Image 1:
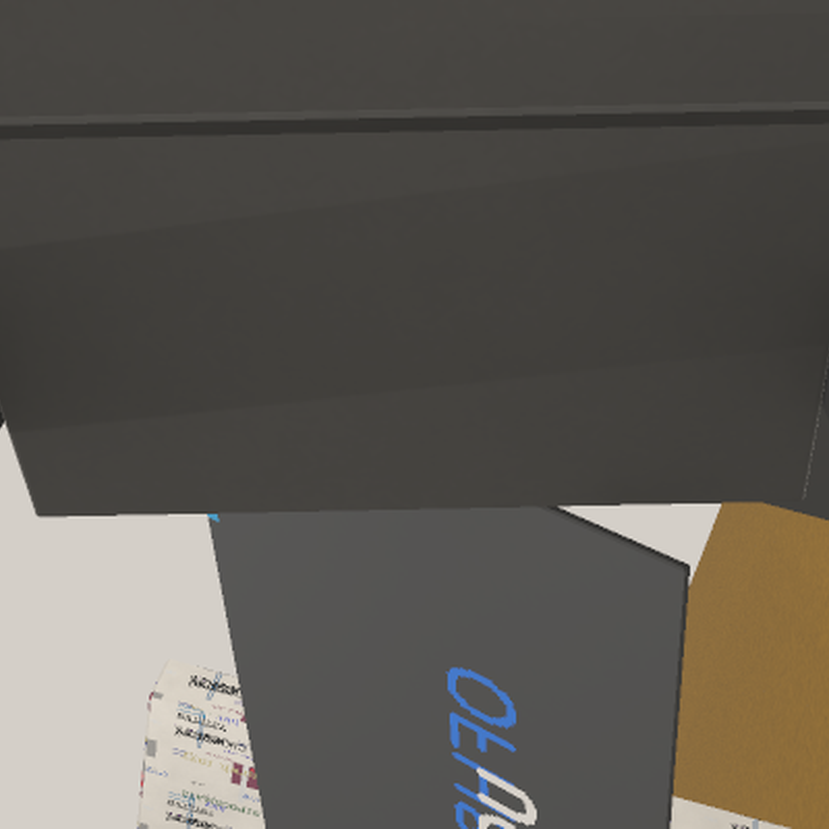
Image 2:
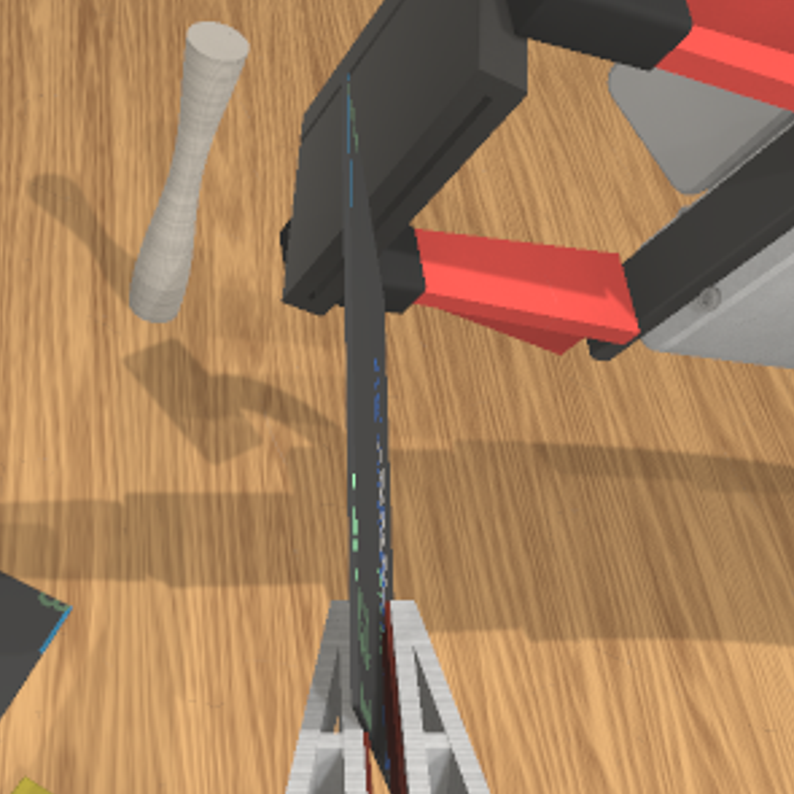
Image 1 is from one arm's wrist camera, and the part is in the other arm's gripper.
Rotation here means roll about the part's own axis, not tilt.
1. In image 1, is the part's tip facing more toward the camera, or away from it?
Toward

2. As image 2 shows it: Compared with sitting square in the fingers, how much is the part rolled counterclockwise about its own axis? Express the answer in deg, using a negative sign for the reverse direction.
9

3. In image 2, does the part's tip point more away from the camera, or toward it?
Away

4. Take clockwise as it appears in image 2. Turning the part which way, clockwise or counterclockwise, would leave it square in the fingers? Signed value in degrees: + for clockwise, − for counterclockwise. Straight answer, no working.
9
